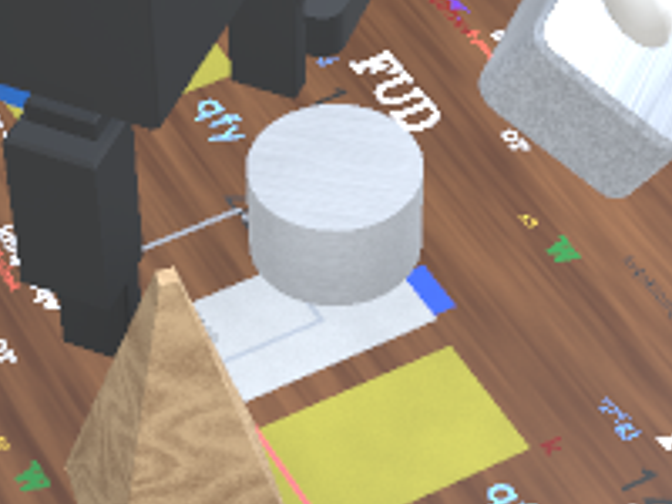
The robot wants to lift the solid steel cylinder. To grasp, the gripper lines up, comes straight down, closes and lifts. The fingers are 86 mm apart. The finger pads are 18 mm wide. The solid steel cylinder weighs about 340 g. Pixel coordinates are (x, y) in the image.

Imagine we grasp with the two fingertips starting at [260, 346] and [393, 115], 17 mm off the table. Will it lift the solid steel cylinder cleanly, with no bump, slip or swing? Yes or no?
Yes
